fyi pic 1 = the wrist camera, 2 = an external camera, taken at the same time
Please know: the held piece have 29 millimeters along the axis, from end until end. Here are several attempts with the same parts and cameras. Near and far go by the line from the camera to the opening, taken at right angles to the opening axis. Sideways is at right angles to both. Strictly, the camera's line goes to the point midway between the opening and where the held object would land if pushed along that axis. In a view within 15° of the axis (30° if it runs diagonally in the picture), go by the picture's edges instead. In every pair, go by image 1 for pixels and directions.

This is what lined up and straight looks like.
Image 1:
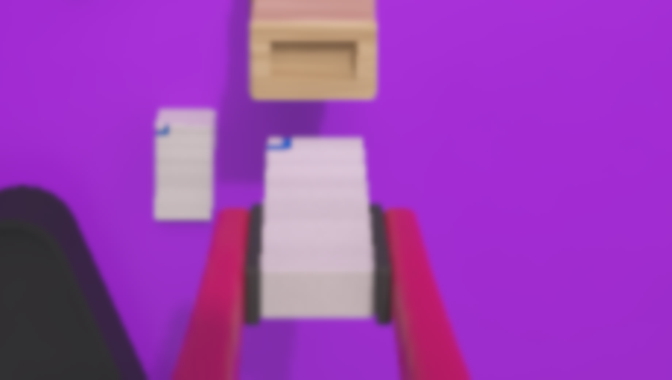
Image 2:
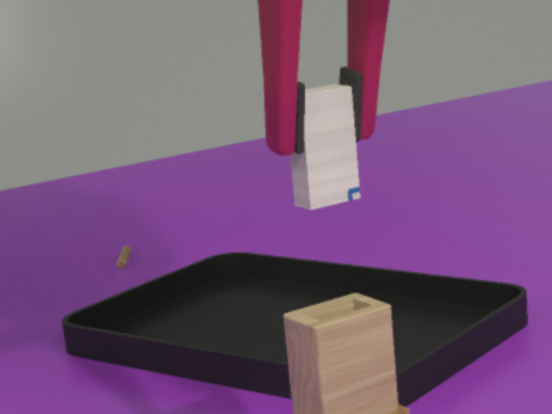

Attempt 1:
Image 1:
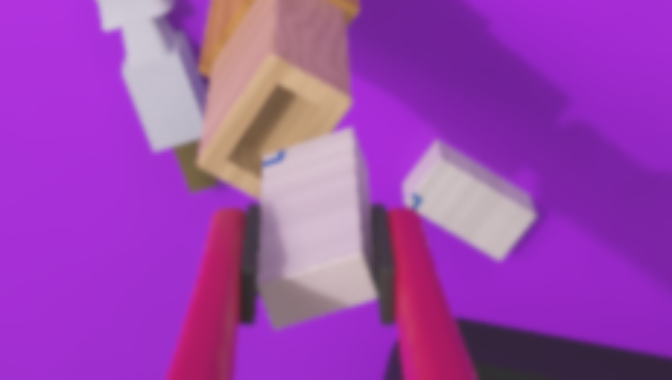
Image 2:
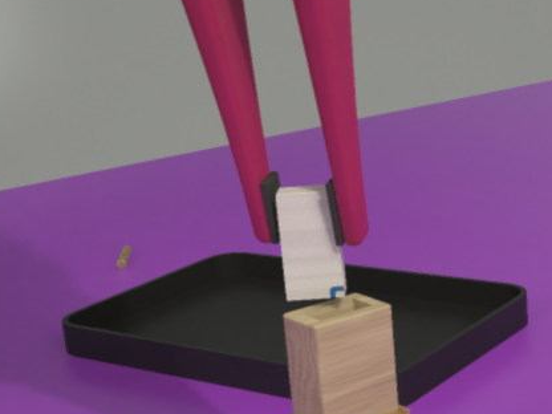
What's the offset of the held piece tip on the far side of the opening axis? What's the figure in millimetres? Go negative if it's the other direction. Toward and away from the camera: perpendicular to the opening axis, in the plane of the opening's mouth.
+2.7
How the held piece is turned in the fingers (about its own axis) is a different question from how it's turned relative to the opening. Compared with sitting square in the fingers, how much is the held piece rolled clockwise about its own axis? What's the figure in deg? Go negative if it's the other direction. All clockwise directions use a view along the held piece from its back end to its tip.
-20
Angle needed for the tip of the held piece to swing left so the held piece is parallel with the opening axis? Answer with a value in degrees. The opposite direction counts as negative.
0
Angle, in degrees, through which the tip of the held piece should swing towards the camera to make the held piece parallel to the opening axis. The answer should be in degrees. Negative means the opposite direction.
+1

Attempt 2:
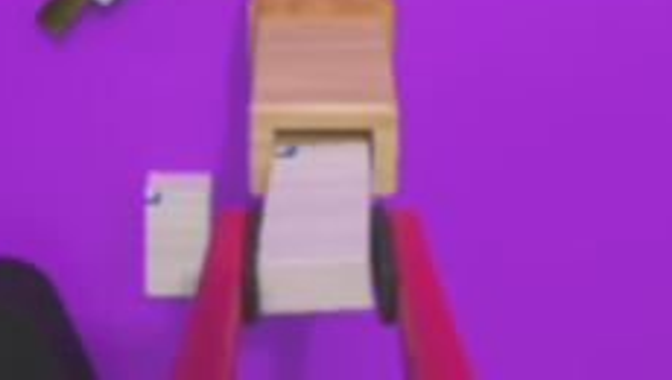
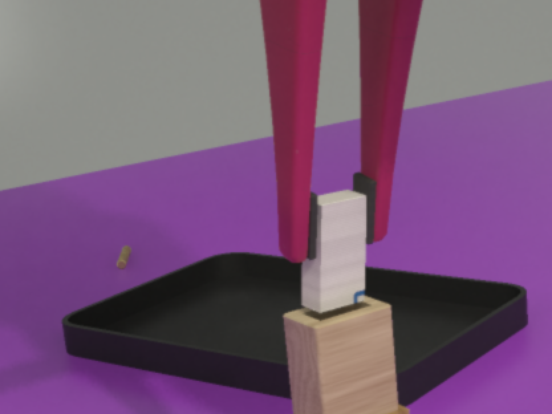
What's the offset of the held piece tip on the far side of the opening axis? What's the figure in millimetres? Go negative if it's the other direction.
+1.6
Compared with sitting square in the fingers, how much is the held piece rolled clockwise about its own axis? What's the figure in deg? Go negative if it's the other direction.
-6
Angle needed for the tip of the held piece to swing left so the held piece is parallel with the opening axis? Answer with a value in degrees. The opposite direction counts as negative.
+3
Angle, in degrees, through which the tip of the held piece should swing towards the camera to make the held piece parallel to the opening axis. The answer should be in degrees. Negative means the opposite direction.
+5

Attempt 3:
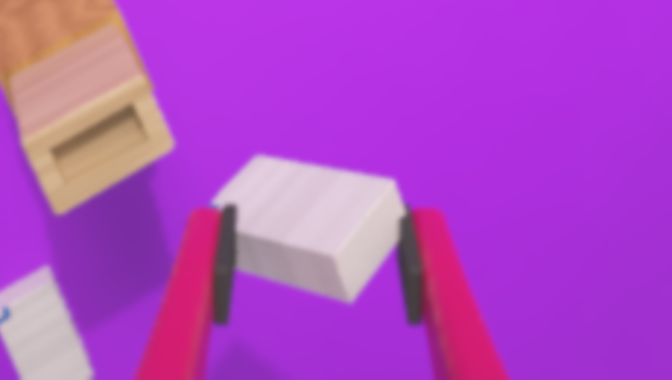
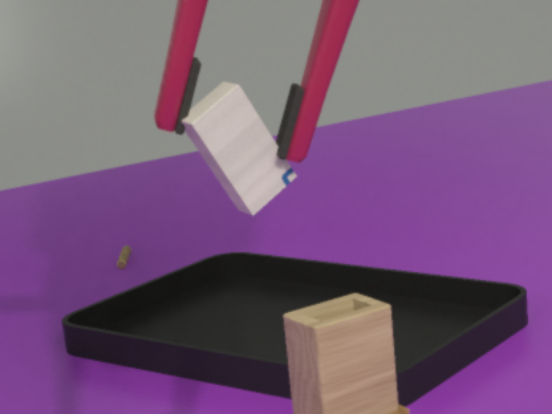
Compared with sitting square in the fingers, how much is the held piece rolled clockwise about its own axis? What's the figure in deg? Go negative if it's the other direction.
-30
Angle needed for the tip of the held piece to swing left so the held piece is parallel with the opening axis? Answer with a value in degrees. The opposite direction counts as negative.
-29
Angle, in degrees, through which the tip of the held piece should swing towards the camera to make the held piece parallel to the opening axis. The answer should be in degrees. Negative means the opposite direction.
+1

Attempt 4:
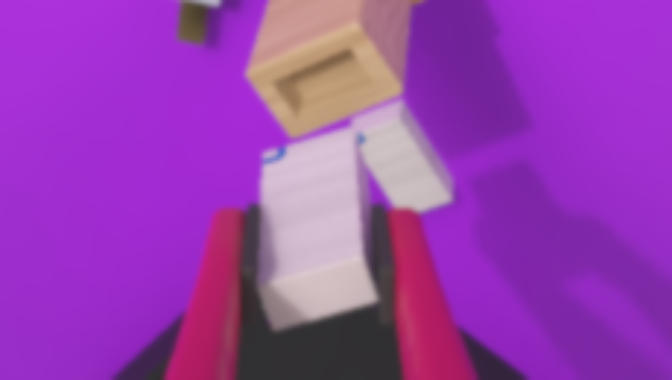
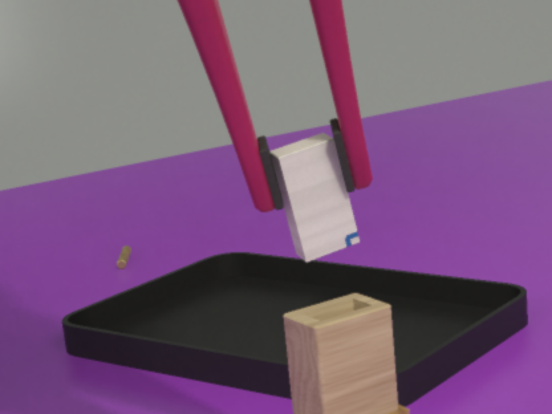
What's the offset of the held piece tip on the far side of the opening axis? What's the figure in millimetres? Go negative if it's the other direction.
+1.4
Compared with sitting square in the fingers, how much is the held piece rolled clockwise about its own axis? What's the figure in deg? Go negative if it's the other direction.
-18
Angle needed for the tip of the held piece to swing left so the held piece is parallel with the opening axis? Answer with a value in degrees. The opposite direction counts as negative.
-8
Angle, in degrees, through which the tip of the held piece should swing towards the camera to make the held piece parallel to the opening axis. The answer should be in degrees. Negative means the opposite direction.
+8
